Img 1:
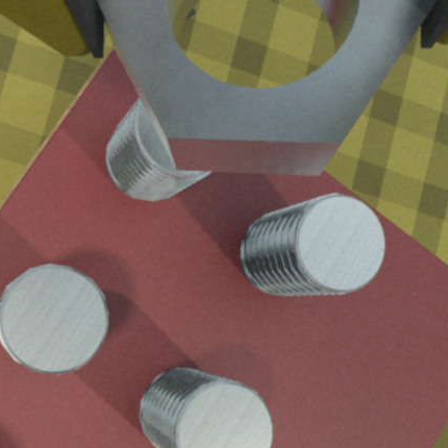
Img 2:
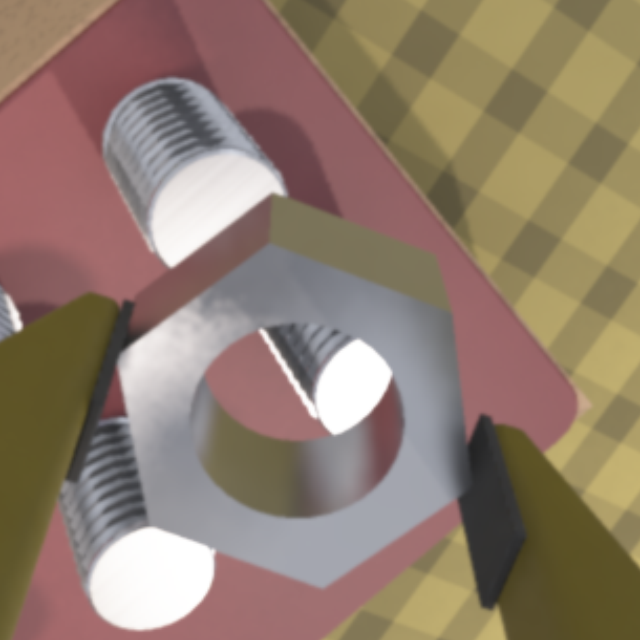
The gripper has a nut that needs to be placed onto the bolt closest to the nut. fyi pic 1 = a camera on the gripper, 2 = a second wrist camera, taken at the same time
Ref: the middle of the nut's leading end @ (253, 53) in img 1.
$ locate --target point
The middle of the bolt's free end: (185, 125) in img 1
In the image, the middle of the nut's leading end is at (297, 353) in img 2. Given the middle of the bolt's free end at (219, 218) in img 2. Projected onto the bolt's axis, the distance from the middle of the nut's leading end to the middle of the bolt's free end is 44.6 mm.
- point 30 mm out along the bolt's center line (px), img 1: (233, 83)
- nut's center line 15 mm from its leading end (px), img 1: (259, 11)
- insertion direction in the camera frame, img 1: [-0.22, 0.03, 0.98]
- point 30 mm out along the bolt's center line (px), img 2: (277, 305)
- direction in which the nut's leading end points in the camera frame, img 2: [0.00, -0.31, 0.95]
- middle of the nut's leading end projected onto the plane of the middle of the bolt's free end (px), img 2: (208, 216)
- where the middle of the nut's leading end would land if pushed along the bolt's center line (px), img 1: (176, 124)

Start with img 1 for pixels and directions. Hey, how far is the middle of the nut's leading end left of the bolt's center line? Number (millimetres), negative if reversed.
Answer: 2.0

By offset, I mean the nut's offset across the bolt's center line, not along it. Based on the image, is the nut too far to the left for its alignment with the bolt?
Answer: Yes

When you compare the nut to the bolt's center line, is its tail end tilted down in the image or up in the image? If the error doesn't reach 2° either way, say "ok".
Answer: ok

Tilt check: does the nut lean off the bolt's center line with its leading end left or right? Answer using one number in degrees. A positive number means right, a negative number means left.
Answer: 20

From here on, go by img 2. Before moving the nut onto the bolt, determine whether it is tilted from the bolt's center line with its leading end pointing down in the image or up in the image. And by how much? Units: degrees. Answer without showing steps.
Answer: down, 7°

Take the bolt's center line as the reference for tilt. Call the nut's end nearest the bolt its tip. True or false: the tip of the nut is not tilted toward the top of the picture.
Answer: True

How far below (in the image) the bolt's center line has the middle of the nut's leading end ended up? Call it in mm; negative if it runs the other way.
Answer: -0.8

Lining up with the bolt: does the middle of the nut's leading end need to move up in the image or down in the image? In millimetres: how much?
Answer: down, 0.8 mm
